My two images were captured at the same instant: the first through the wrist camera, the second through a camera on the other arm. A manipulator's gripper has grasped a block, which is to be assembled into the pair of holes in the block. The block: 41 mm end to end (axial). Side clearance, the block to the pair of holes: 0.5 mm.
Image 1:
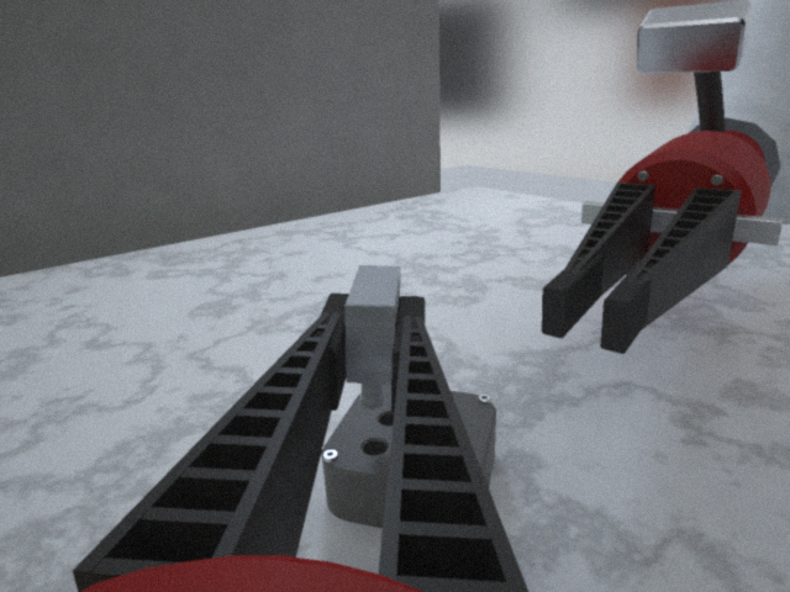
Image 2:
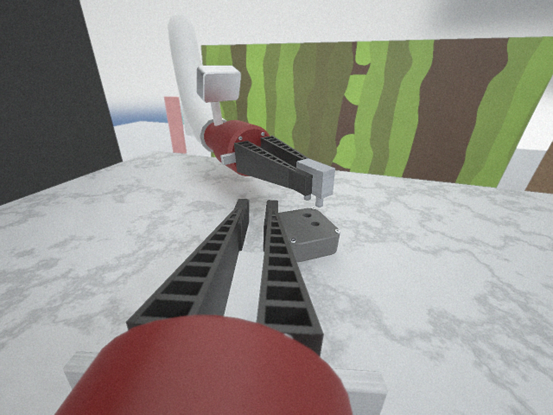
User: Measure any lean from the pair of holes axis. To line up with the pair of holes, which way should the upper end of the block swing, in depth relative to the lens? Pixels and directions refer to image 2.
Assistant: Away from the lens
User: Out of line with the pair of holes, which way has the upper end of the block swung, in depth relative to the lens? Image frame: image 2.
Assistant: Toward the lens
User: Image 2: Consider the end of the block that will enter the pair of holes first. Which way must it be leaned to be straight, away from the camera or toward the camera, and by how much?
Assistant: Toward the camera, 2°
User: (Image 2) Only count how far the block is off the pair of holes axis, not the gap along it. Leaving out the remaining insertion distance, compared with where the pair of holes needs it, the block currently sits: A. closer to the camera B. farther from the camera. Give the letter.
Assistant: B
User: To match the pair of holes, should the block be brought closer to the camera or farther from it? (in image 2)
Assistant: Closer
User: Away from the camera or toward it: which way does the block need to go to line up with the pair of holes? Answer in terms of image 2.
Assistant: toward
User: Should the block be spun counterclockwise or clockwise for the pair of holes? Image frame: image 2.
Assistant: Clockwise
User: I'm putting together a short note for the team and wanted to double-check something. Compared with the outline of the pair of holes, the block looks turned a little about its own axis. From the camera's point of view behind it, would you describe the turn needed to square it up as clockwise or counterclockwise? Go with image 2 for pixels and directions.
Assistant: Clockwise
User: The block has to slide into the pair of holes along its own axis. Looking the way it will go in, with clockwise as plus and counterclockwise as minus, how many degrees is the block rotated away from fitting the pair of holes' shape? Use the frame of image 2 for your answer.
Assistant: -14°
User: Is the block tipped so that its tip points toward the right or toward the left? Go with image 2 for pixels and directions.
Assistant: Its tip points toward the right.
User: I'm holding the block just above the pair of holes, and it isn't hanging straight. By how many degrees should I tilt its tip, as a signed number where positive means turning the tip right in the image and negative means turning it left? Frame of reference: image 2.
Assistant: -3°
